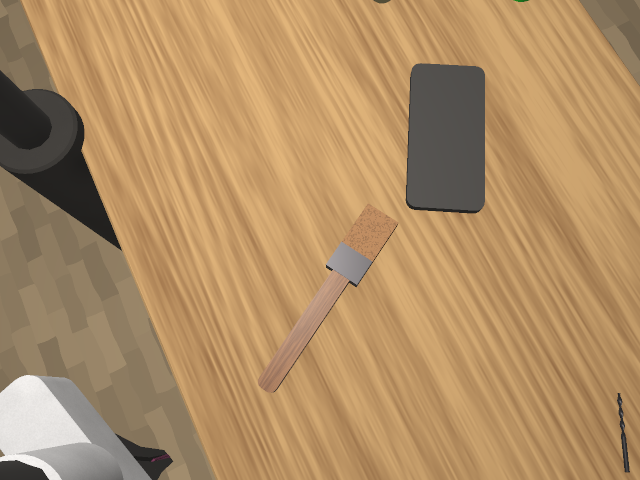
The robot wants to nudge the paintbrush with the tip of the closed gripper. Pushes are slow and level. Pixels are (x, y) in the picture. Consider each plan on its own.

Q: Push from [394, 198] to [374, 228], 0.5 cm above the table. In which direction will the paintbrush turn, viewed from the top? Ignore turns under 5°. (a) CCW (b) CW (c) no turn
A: c

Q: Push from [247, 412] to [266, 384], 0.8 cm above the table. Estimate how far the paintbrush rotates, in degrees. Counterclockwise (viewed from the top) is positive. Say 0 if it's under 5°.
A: 0
